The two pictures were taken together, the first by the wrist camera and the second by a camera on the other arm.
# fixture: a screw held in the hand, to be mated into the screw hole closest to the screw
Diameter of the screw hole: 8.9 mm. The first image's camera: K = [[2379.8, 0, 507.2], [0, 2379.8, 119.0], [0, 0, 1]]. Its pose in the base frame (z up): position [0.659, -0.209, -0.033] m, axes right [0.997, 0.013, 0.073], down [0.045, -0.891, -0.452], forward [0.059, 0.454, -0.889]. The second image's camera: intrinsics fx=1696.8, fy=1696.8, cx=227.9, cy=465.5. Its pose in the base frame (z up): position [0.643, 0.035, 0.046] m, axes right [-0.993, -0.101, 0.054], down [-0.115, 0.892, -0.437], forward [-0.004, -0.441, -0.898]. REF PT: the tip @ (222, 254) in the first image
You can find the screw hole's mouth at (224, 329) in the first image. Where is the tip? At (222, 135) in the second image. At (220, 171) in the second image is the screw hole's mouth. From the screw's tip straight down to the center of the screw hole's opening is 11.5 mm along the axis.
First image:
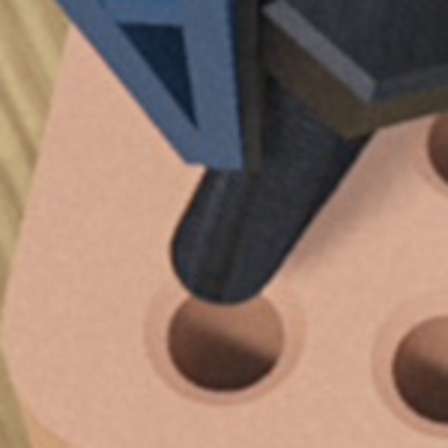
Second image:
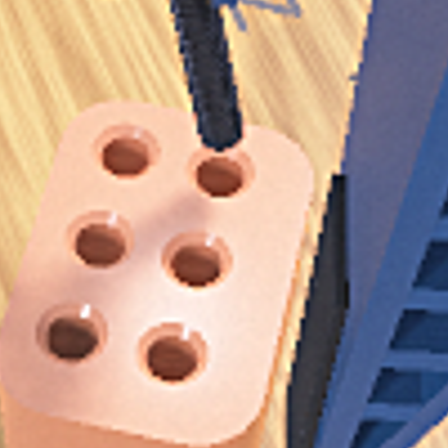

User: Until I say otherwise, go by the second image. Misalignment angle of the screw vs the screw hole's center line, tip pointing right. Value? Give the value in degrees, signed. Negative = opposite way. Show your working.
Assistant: Tip at (222, 135)
20 mm back along its center line: (203, 47)
If it were straight, that would be at (228, 58)
The difference has a component of 25.9 px left
At about 6.29 px/mm, that's 25.9 / 6.29 = 4.1 mm
Its back end leans asin(4.1 / 20) = 12° that way, so its tip points right
=> 12
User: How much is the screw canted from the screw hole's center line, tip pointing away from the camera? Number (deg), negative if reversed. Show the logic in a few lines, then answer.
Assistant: If it were straight, the screw would be seen about 37° from end-on
It's seen about 45° from end-on
Its back end leans 45 - 37 = 8° farther from the camera, so its tip points closer to the camera
=> -8
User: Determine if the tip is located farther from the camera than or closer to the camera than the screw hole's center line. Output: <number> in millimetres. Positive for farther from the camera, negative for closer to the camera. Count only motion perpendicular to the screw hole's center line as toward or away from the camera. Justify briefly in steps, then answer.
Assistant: The second image: tip at (222, 135), screw hole at (220, 171)
The first image: tip at (222, 254), screw hole at (224, 329)
Let g be the gap along the axis, d the offset away from the second image's camera, and s the offset to the right in the second image
s ≈ -0.2 mm
In the second image it looks 5.9 mm out along the axis: 0.59 g + 0.81 d = 5.9
In the first image it looks 5.2 mm out along the axis: 0.37 g - 0.92 d + 0.1 s = 5.2
Solving: g = 11.5 mm, d = -1.1 mm
=> -1.1
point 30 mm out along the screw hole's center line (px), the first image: (209, 152)
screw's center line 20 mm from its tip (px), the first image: (277, 165)
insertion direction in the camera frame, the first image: [-0.07, 0.45, 0.89]
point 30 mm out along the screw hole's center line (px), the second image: (229, 60)
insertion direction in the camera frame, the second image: [-0.05, 0.44, 0.90]
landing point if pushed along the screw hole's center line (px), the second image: (219, 176)
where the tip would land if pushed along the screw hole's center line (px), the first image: (227, 316)
